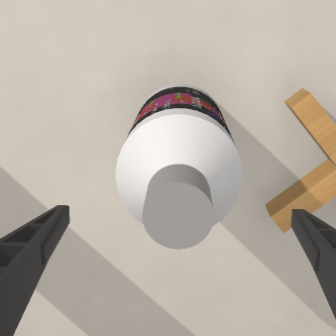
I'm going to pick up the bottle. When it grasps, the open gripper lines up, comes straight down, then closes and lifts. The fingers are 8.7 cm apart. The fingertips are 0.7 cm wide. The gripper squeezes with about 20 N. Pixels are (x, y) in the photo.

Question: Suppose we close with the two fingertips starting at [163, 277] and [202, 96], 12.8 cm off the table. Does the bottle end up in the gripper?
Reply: Yes
